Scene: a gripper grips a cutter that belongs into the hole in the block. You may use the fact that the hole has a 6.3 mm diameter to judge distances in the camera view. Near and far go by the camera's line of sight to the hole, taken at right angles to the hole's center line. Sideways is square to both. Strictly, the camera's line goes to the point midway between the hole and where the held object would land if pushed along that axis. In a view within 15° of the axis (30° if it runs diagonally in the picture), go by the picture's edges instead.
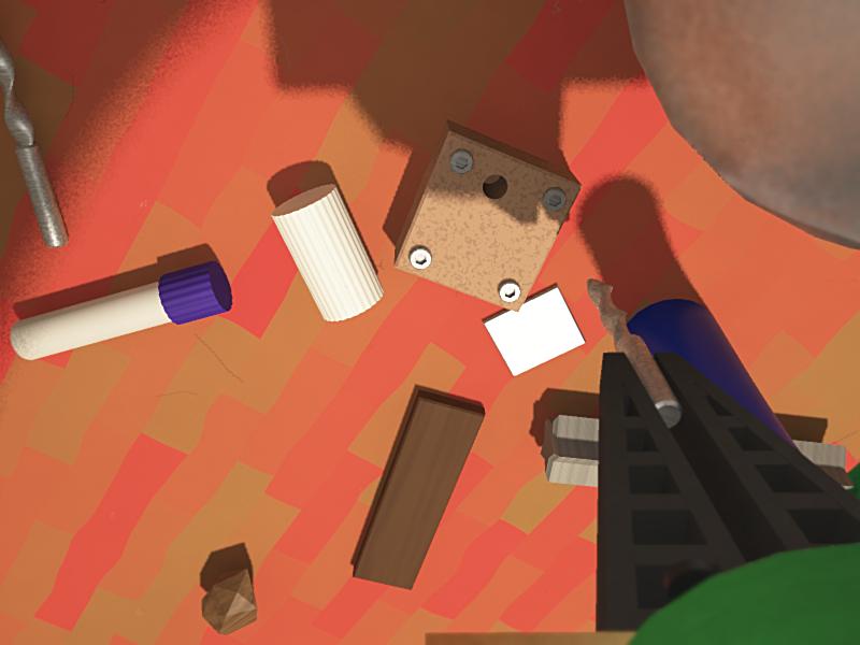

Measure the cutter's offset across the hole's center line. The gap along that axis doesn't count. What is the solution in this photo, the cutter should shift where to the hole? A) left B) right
A

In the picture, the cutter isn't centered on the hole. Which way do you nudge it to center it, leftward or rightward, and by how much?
Leftward, 12 mm

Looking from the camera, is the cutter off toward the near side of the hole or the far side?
Far side

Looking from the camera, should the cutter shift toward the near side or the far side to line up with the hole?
Near side
